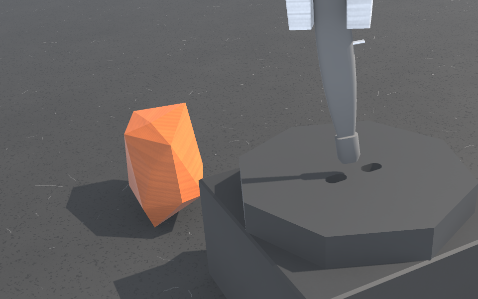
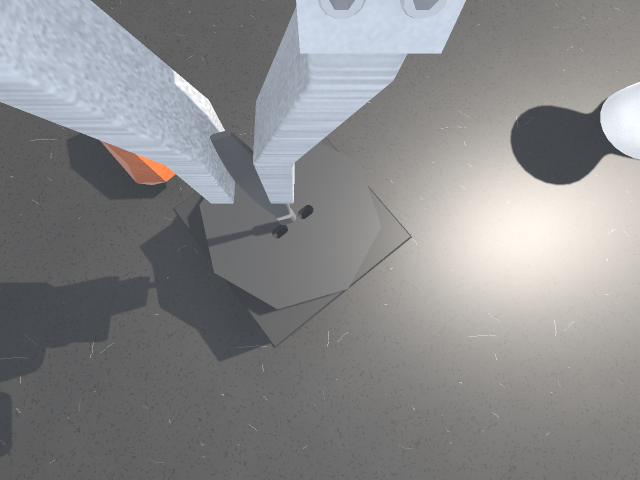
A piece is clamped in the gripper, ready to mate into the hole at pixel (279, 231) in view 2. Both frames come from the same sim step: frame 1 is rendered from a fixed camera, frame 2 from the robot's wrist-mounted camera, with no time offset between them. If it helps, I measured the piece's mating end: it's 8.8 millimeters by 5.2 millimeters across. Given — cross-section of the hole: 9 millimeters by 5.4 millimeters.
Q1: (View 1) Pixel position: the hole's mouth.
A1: [336, 178]
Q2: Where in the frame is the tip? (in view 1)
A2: [349, 160]
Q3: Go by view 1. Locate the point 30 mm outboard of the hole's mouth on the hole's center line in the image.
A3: [336, 106]
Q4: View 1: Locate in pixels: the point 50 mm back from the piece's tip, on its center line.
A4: [333, 35]
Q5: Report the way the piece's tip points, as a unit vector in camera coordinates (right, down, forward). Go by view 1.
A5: [0.19, 0.88, 0.43]
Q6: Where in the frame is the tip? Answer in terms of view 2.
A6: [288, 220]
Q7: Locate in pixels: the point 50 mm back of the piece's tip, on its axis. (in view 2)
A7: [258, 182]
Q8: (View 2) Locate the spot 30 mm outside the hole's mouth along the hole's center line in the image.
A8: [272, 214]
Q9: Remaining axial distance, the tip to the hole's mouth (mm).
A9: 5.5 mm
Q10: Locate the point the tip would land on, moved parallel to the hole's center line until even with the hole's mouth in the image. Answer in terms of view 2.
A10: [289, 222]
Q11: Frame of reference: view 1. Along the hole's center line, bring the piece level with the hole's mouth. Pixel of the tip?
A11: [349, 173]
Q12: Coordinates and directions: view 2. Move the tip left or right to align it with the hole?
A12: left
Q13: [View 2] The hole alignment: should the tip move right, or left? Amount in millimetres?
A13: left, 4.7 mm
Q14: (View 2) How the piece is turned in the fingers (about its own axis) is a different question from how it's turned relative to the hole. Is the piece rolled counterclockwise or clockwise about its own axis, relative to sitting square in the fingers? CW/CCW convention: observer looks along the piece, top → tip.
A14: counterclockwise
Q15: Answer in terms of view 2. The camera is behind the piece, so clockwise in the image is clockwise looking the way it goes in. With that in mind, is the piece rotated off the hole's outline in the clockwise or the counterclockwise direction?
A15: It's rotated off in the clockwise direction.
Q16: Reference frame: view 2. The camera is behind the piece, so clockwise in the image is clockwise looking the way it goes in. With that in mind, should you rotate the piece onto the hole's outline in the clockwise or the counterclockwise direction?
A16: Rotate it in the counterclockwise direction.
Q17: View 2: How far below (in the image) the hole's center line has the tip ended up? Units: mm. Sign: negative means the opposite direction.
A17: -4.4
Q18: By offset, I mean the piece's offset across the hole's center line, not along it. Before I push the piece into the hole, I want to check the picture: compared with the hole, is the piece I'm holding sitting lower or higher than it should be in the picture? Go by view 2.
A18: higher
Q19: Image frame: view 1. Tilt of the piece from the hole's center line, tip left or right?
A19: right
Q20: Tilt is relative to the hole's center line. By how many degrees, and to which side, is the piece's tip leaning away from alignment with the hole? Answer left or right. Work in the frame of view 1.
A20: 7 degrees, right
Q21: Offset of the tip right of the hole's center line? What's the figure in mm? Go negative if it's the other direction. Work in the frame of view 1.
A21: 4.9
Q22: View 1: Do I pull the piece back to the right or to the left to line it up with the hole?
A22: left
